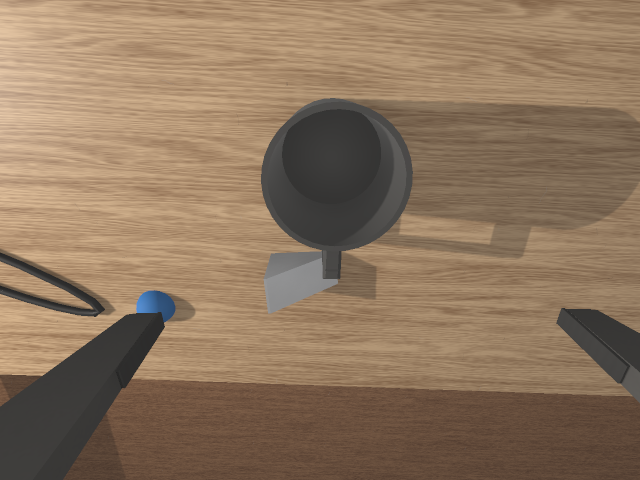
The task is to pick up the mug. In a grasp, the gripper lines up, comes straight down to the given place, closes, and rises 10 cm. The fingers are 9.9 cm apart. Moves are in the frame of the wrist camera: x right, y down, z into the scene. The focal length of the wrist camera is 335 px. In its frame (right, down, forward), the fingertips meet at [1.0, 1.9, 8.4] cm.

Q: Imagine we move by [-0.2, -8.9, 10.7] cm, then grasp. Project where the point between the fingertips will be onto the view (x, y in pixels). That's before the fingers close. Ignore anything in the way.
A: [335, 116]

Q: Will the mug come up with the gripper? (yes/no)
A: no
